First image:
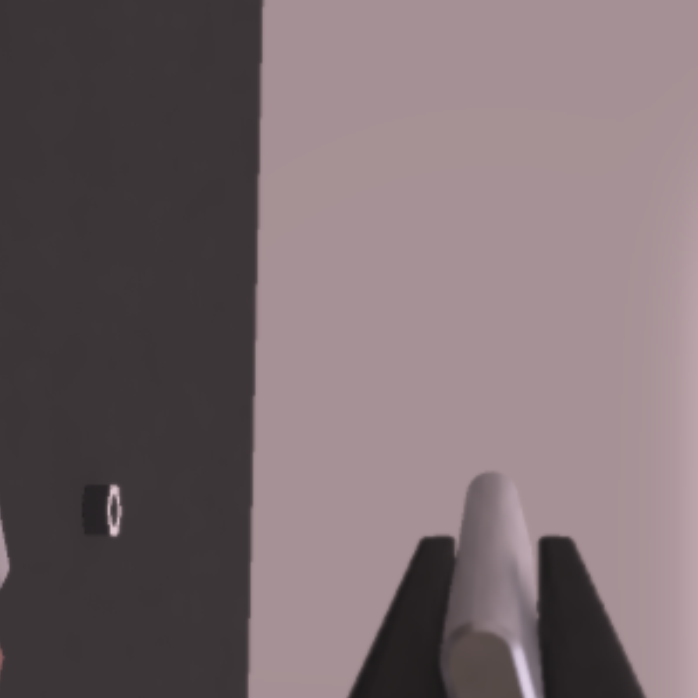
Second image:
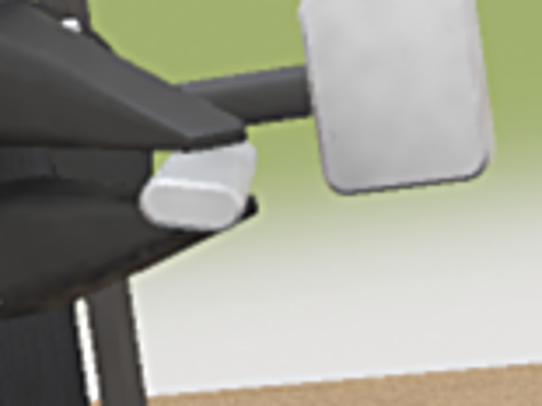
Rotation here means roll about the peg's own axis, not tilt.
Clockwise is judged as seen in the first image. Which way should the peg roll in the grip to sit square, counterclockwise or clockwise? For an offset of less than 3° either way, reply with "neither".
Clockwise
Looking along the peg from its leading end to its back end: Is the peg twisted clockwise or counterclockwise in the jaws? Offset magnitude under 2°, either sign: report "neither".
Clockwise
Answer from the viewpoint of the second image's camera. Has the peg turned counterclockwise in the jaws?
No
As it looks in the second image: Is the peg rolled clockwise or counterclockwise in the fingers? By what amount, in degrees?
14° clockwise
